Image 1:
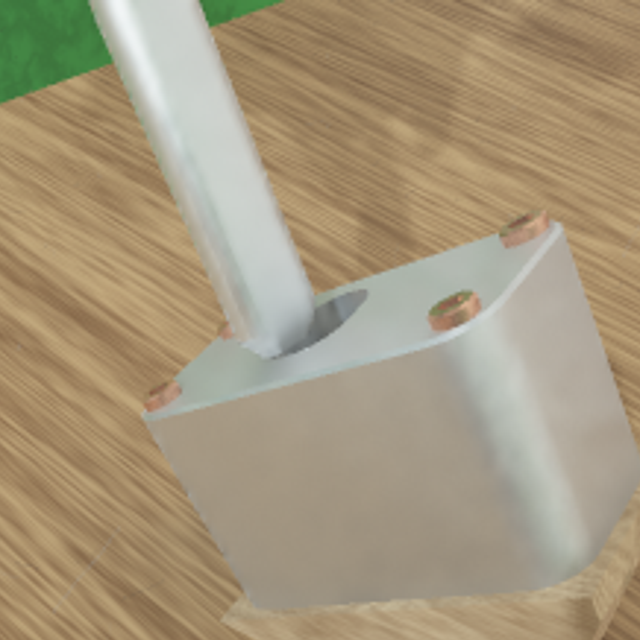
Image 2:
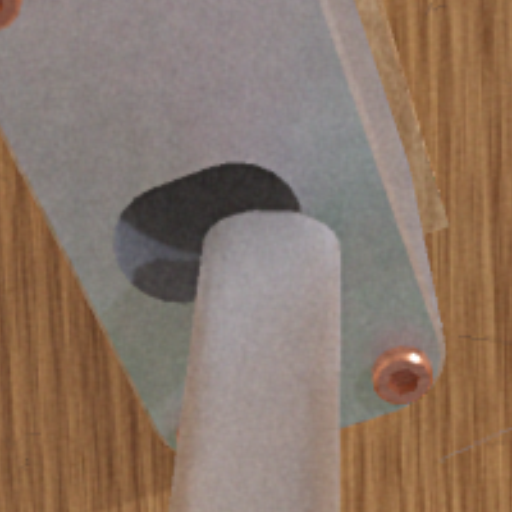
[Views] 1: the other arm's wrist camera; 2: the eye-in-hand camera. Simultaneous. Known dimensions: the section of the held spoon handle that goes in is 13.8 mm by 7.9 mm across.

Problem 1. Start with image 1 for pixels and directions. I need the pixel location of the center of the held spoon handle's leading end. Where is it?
(286,344)

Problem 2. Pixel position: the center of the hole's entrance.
(317,323)

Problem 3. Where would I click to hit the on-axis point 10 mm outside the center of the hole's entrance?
(288,262)

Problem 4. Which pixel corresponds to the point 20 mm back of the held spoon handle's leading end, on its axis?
(231,212)

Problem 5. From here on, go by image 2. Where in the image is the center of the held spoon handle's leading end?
(272,231)

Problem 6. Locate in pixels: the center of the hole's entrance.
(207,235)

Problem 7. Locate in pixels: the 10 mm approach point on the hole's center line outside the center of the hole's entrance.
(208,287)

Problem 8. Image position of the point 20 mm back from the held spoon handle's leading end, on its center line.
(265,339)

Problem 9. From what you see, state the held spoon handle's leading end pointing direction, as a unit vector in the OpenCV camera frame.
[0.06, -0.68, 0.73]

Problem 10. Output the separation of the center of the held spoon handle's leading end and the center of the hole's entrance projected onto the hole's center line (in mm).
0

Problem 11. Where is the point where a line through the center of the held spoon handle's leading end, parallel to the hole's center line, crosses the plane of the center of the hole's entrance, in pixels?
(272,229)

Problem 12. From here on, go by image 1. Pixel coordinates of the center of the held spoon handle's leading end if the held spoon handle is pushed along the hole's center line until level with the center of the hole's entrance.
(287,347)

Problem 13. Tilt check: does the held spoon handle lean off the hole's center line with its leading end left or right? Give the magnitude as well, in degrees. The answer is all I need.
3.7° left

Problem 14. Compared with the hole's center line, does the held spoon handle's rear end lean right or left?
Right

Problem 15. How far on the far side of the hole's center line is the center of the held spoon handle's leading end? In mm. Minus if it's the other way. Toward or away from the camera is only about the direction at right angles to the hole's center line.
-4

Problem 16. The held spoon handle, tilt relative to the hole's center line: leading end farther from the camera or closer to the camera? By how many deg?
1.3° closer

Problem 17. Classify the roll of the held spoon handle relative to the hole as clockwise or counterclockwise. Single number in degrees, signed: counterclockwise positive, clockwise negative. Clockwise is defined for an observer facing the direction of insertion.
-21.6
